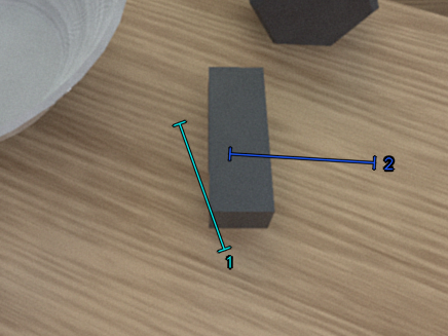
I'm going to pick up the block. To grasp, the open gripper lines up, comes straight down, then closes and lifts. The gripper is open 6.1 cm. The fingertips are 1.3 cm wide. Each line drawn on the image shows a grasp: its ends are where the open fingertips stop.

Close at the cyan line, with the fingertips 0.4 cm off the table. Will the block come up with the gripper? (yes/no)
no
